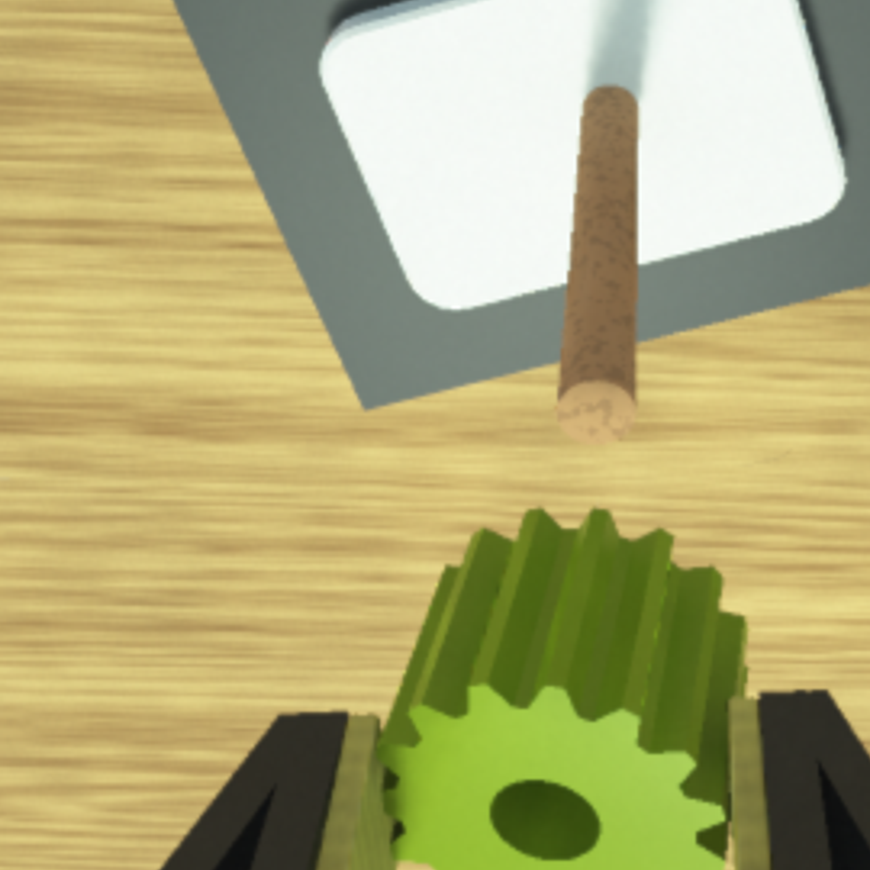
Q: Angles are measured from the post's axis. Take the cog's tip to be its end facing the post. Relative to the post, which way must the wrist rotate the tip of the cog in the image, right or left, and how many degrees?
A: Left, 8.9 degrees

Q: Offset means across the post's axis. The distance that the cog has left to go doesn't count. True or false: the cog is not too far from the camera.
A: False

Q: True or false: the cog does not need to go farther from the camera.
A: True
